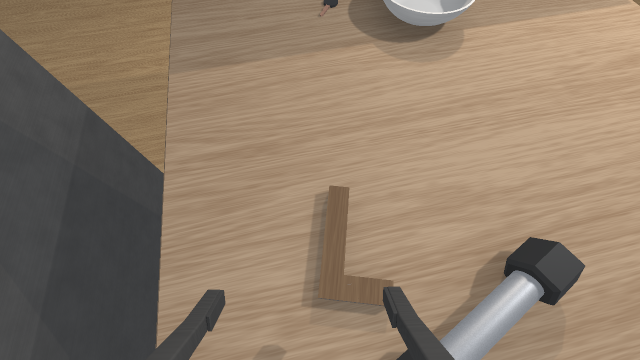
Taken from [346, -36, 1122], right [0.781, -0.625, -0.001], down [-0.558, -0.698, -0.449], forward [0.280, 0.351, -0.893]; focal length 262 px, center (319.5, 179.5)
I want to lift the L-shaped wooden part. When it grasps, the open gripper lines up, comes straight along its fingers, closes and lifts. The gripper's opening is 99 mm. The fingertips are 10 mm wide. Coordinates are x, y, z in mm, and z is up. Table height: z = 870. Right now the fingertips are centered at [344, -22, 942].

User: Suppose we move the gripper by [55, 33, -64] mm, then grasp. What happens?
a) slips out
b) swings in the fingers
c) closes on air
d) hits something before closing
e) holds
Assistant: e

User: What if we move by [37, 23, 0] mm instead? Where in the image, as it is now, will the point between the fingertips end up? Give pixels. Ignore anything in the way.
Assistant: [327, 231]

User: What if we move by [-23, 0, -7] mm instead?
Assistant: [275, 320]

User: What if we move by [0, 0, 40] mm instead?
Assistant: [299, 290]

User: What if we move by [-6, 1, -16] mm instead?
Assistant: [297, 302]

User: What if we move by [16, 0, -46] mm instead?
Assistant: [323, 284]

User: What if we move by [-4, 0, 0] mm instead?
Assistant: [298, 299]

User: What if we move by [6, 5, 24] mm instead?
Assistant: [305, 278]

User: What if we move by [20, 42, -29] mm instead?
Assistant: [294, 235]
